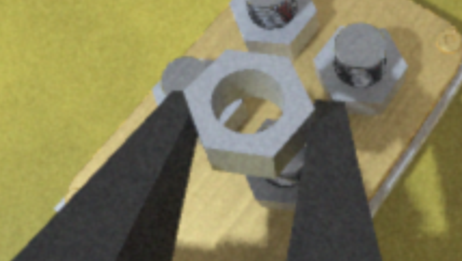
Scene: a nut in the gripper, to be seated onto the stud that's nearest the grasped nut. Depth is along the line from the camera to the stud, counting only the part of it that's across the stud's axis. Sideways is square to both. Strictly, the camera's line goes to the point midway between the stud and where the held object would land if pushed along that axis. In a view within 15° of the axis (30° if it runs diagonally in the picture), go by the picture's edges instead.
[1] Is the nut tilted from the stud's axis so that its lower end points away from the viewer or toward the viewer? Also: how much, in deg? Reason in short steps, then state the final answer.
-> If it were straight, the nut would be seen about 19° from end-on
It's seen about 26° from end-on
Its top leans 26 - 19 = 7° away from the viewer, so its lower end points toward the viewer
Answer: Toward, 7°
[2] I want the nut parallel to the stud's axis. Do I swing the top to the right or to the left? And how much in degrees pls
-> Left, 8°
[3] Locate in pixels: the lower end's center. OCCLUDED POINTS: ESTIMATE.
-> [252, 127]
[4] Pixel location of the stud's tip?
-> [279, 148]
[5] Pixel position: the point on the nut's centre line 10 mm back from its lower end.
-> [248, 101]
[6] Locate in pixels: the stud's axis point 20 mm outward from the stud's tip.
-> [267, 120]
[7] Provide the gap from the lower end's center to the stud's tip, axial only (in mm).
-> 19.2 mm
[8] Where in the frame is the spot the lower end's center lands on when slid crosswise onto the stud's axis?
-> [267, 121]
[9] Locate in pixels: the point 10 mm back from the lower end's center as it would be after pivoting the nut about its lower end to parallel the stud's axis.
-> [243, 109]
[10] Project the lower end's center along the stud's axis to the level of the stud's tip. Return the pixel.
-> [266, 153]
